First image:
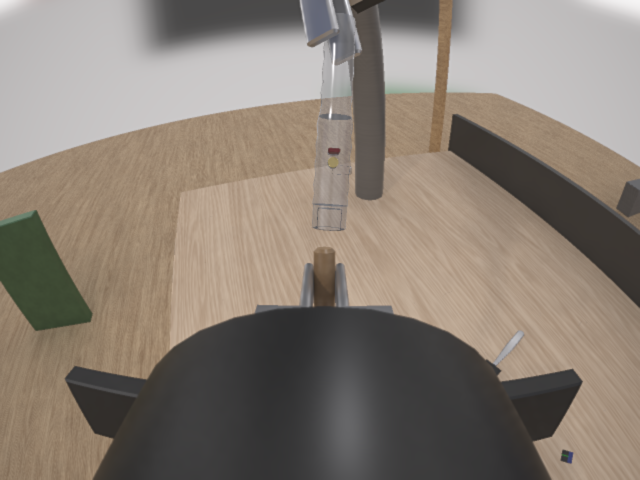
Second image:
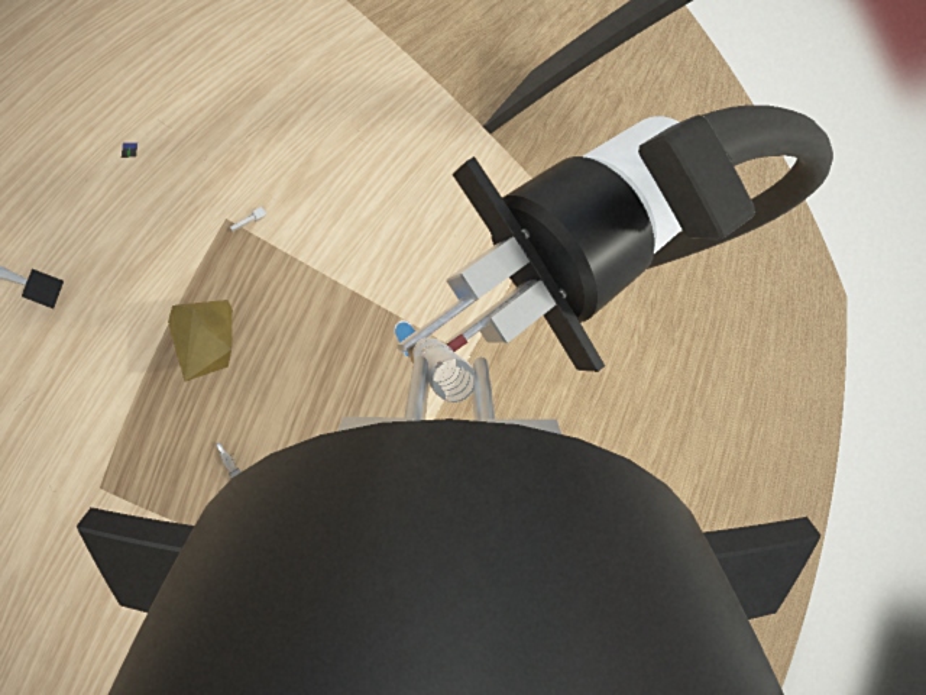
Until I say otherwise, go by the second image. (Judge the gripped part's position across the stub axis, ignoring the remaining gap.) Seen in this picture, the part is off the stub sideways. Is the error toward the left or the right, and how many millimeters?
Toward the right, 2.3 mm

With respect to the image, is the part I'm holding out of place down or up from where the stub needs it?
up

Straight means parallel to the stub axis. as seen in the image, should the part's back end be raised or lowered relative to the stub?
it should be lowered.

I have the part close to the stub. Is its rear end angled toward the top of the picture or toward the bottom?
Top

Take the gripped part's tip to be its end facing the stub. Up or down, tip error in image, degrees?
Down 3°
